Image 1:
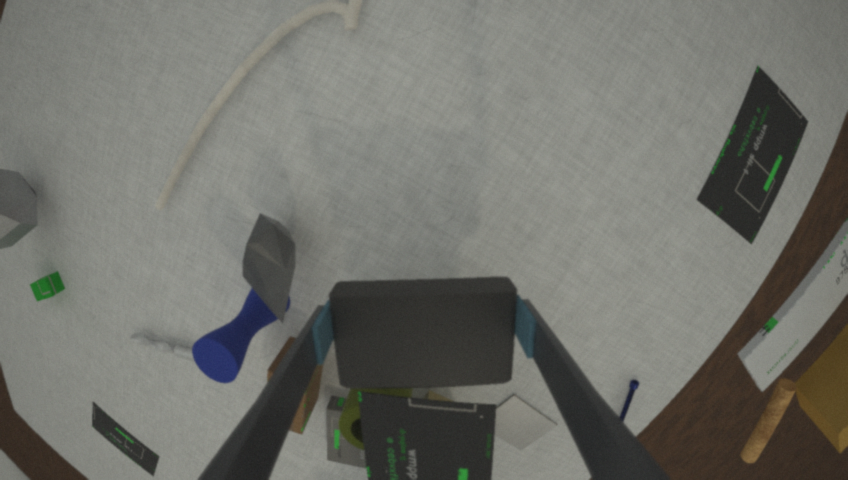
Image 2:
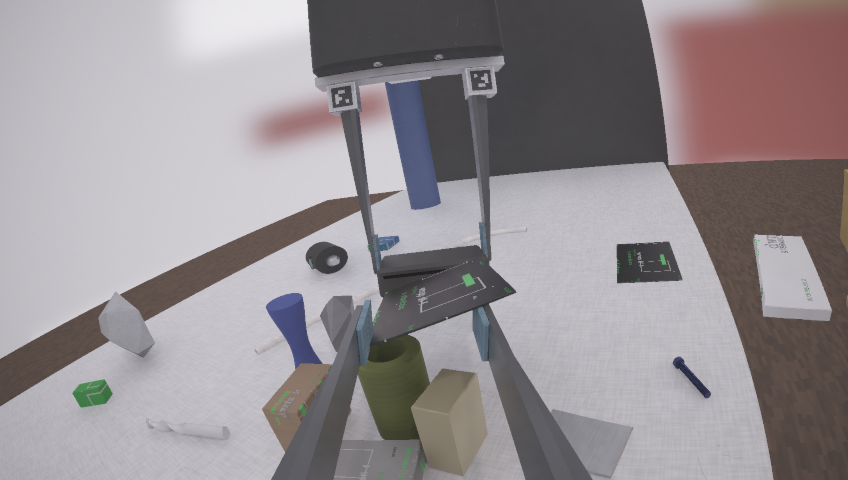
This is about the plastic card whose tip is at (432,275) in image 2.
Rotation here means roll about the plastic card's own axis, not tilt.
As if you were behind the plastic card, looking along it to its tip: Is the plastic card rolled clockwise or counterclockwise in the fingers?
counterclockwise
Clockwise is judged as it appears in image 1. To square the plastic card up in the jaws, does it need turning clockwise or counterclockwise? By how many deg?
counterclockwise, 19°
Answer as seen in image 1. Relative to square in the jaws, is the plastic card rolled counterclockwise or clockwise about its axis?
clockwise
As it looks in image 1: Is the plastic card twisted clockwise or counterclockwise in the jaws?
clockwise
